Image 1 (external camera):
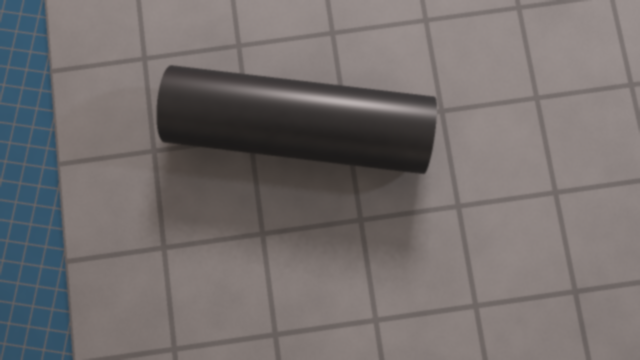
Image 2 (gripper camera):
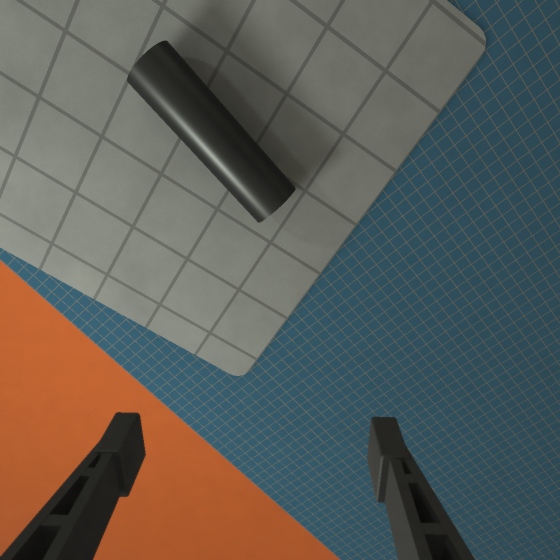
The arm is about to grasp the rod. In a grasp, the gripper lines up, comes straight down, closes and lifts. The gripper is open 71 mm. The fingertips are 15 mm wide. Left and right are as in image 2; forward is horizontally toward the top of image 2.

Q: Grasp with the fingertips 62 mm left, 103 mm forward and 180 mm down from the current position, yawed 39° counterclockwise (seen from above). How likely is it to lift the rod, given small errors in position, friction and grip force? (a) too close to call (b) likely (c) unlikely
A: a
